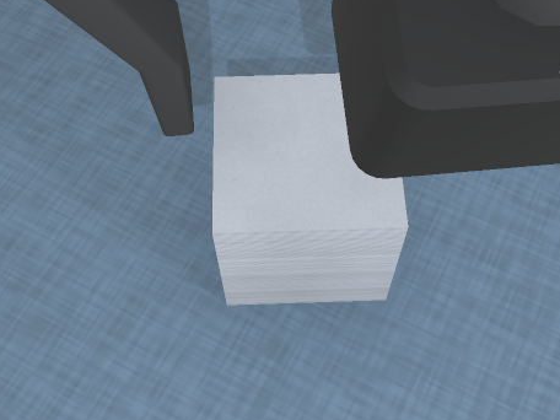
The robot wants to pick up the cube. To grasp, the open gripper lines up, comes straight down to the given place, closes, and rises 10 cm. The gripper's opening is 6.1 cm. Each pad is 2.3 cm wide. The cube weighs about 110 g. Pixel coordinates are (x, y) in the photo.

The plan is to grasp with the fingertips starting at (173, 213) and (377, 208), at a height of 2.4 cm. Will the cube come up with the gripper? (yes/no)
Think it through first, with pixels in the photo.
Way in: a finger hits the cube at (404, 200).
Answer: no
